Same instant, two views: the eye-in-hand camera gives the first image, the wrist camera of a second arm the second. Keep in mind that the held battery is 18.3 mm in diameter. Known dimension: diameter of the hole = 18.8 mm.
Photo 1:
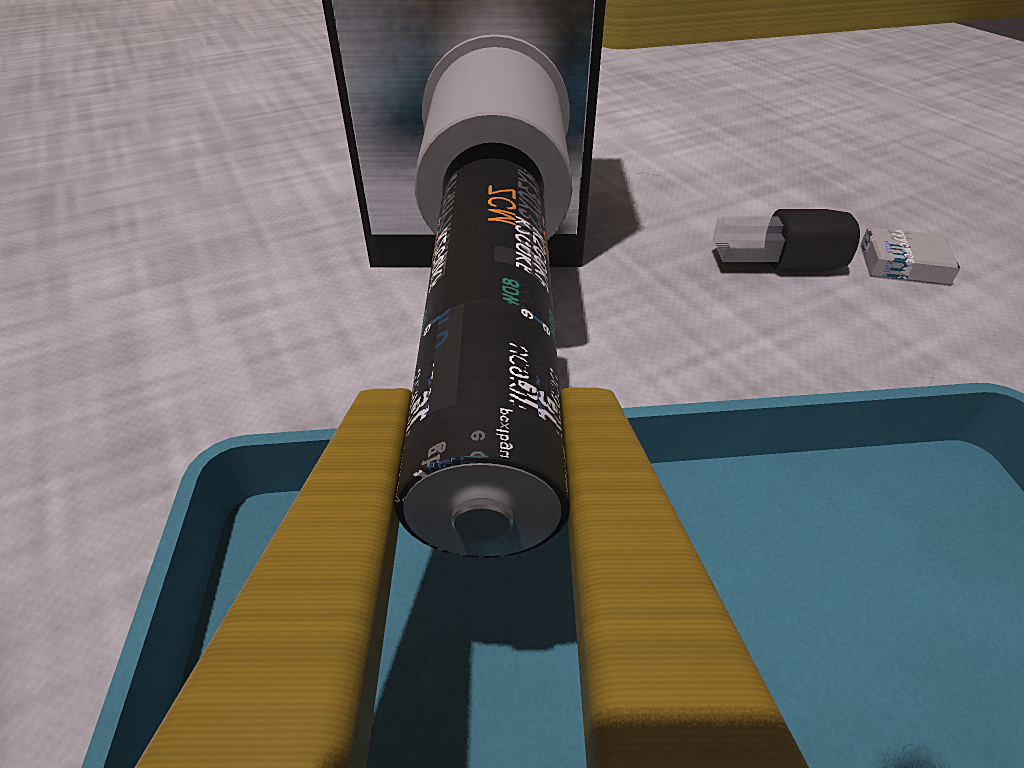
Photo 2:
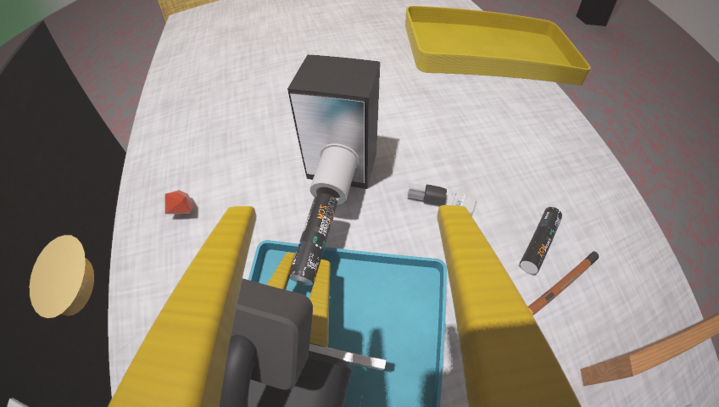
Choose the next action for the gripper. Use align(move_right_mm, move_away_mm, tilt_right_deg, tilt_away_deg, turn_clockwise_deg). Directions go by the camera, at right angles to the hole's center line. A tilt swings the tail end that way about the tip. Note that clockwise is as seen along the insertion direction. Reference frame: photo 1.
align(0.0, -0.2, 0, 0, 0)
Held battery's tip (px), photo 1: [493, 206]
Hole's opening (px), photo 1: [493, 192]
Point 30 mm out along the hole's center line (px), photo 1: [490, 287]
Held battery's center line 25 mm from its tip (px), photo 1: [490, 289]
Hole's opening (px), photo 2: [327, 194]
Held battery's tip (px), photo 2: [326, 200]
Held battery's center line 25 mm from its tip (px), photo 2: [317, 228]
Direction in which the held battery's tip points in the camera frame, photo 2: [0.21, -0.83, 0.51]
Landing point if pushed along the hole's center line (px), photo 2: [327, 194]
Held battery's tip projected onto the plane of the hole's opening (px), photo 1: [493, 193]
